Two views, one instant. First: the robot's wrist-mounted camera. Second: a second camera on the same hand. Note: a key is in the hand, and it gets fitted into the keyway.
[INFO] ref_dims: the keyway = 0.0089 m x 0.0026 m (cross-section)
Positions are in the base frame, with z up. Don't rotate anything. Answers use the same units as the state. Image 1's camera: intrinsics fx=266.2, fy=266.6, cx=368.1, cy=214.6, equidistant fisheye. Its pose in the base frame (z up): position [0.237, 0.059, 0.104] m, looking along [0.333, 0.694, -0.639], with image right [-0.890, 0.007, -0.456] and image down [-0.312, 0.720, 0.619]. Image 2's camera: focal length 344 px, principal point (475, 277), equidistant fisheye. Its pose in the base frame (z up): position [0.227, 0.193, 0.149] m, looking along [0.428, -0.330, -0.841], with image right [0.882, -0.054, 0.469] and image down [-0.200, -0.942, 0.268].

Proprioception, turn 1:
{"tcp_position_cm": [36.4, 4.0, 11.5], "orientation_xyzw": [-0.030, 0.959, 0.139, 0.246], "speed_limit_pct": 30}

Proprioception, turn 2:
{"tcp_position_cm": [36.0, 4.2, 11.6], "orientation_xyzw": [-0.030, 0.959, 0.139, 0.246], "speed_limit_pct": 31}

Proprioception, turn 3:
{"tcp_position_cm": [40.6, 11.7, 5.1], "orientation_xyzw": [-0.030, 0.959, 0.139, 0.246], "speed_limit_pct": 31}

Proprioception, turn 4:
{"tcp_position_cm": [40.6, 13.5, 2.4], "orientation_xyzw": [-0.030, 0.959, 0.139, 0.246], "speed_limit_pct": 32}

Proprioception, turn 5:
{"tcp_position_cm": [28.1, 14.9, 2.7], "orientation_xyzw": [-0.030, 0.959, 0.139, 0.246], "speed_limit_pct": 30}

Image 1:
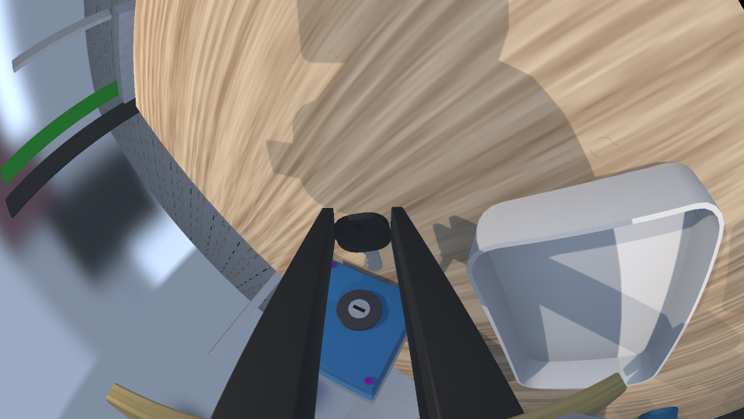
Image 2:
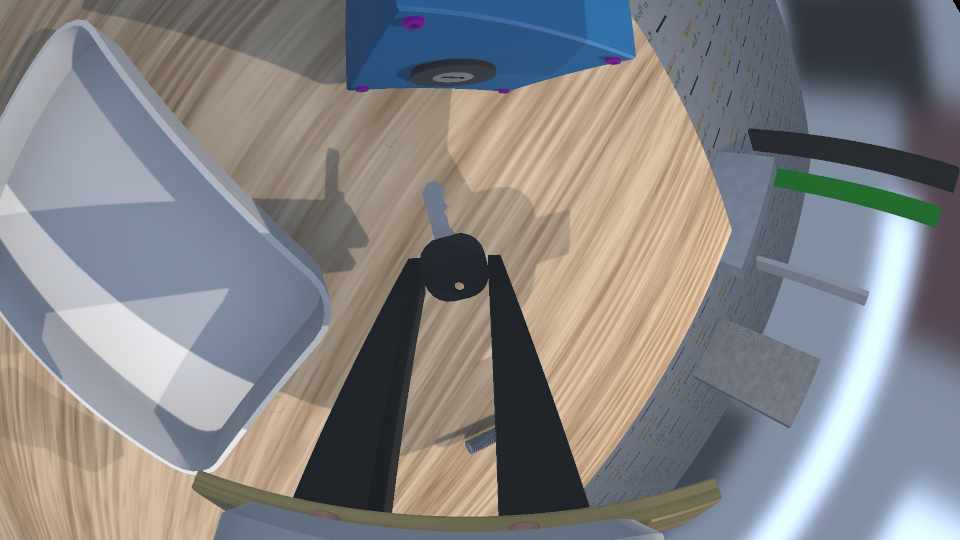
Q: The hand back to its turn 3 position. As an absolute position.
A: [40.6, 11.7, 5.1]
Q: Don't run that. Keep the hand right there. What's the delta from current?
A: [0.0, 0.0, 0.0]
